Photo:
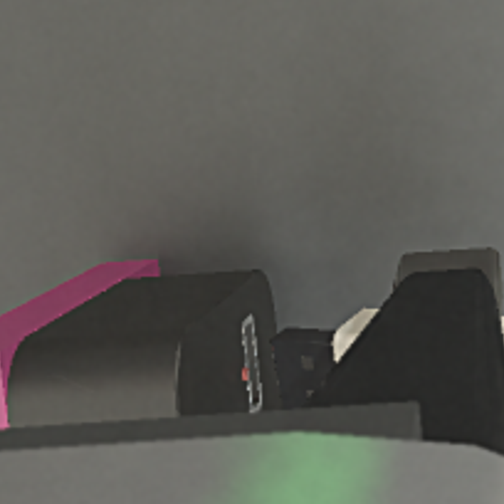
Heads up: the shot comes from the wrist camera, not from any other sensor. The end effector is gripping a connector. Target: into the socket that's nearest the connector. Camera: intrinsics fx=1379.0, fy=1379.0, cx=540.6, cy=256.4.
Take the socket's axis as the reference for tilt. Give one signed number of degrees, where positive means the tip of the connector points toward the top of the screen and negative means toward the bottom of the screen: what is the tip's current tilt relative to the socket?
7

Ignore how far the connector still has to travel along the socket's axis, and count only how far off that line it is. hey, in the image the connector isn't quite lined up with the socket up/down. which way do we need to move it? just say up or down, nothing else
up

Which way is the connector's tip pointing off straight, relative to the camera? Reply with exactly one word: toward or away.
away

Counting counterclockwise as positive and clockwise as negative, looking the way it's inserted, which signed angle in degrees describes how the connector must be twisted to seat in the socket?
-11°

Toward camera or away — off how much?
6 mm toward the camera.

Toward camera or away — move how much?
6 mm away from the camera.
